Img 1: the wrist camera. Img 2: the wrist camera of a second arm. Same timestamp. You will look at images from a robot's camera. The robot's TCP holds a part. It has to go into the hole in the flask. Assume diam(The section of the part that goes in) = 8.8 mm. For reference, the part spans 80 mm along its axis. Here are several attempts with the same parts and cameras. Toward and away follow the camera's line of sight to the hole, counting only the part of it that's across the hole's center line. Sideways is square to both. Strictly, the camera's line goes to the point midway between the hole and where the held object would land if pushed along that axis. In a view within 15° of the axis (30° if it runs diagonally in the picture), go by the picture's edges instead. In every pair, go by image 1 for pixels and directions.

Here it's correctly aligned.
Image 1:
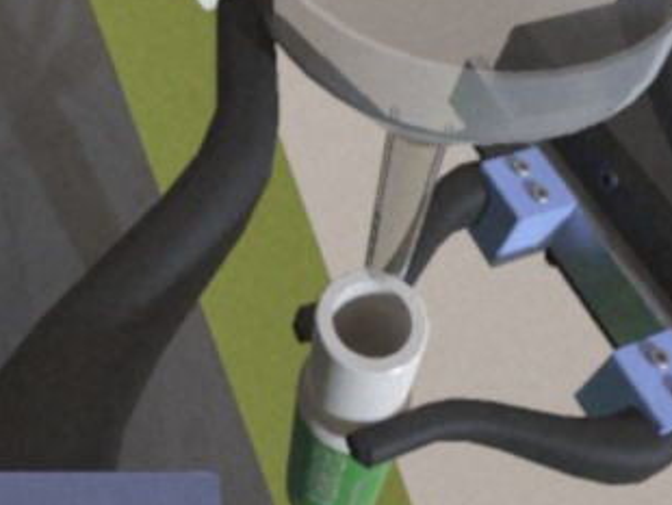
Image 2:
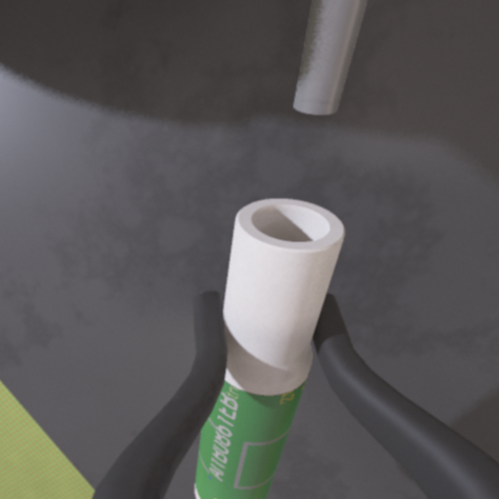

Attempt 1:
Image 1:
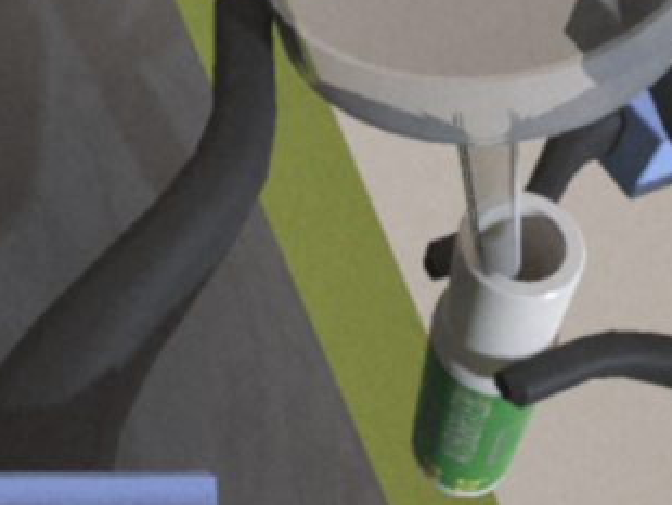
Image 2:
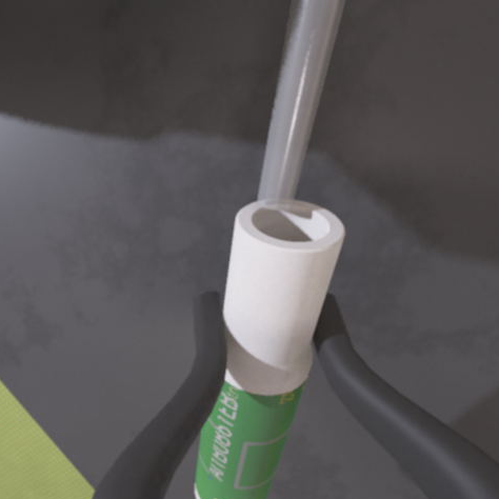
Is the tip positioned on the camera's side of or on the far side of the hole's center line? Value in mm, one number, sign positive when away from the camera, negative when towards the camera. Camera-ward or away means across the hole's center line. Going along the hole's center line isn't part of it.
-5.7
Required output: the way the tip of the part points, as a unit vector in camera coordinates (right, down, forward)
[0.26, 0.64, 0.72]

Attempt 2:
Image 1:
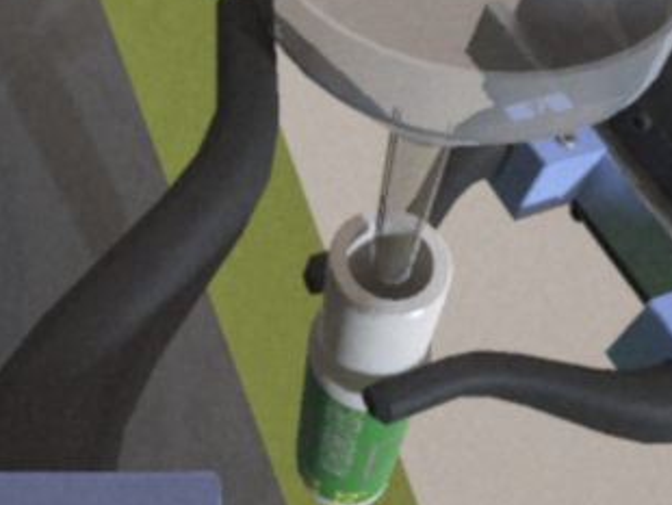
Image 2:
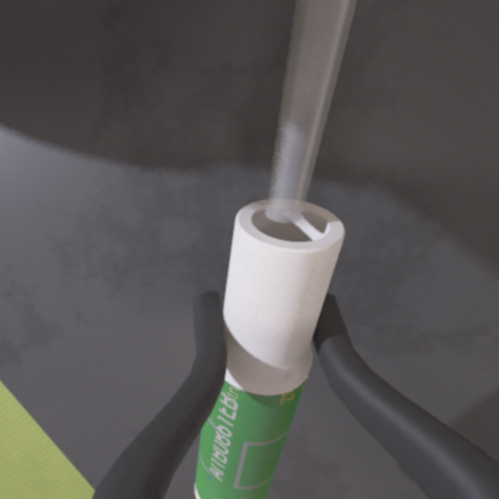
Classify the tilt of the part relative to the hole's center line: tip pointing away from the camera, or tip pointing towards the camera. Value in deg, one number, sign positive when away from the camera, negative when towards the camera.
0
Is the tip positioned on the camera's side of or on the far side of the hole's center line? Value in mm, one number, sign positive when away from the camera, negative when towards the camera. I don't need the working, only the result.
-1.7
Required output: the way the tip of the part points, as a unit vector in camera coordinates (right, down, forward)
[0.03, 0.66, 0.75]
